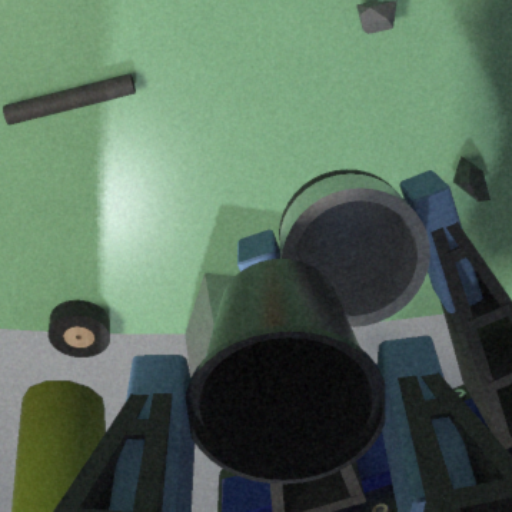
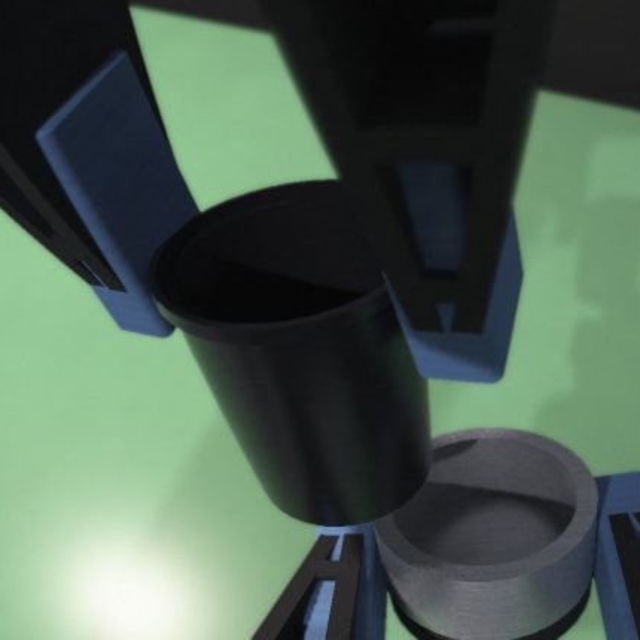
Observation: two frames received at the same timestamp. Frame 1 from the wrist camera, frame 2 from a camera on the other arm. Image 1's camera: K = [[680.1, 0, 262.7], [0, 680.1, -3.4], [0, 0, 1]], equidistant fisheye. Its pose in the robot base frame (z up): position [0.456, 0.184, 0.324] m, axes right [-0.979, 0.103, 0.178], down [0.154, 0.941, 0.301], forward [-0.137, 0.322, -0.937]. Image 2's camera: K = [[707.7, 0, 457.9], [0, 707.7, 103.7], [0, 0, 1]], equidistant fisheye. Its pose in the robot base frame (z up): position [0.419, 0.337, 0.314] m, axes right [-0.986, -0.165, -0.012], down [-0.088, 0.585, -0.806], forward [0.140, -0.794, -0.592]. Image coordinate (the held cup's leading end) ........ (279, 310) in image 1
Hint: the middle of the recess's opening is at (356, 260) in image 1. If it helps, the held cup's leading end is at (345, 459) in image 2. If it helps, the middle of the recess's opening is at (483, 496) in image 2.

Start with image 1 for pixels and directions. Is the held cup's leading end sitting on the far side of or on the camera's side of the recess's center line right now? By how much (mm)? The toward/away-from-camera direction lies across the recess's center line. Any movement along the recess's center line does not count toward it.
far side, 3.5 mm
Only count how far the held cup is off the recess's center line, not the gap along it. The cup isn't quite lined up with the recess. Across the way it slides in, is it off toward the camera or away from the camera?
away
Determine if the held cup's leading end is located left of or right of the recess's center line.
left
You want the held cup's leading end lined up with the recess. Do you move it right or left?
right
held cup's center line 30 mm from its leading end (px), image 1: (285, 386)
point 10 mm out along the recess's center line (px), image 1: (363, 274)
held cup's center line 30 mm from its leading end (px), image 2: (301, 299)
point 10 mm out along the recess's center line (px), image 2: (480, 451)
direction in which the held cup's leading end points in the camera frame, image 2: [0.10, 0.94, 0.33]
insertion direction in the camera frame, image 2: [0.07, 0.97, 0.23]
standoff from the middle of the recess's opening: 10.8 mm
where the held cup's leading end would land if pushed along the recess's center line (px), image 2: (355, 507)
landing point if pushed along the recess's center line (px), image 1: (278, 292)
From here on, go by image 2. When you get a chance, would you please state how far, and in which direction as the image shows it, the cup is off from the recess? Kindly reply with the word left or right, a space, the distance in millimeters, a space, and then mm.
left 20.2 mm
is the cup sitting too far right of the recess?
no
